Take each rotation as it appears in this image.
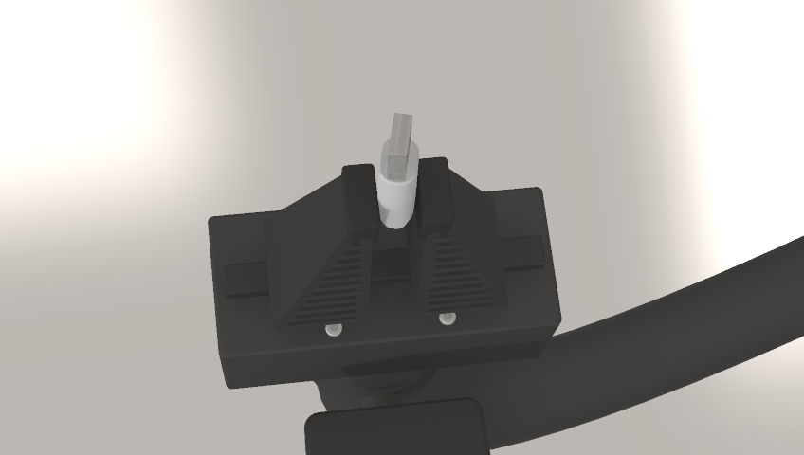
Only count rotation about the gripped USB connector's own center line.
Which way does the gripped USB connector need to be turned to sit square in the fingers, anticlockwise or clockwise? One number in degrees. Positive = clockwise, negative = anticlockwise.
-14
